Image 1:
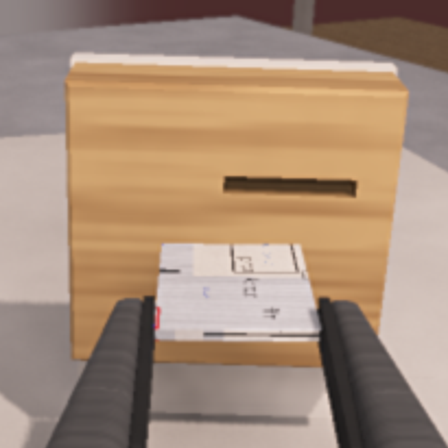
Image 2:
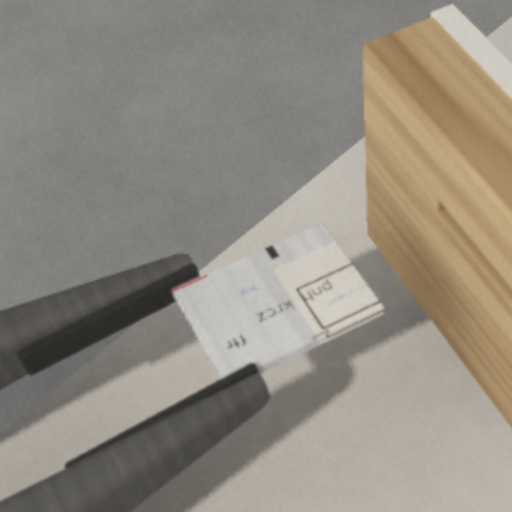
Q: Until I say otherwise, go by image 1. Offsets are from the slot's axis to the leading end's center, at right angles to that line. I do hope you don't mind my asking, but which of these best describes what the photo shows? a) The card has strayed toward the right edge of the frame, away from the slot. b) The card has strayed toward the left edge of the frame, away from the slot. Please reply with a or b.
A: b
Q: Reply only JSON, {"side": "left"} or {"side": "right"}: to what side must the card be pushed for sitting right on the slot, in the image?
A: {"side": "right"}
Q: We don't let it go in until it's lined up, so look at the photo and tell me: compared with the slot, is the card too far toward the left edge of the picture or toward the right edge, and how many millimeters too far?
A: Toward the left edge, 13 mm
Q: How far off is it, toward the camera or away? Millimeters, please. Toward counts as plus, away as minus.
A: -2 mm
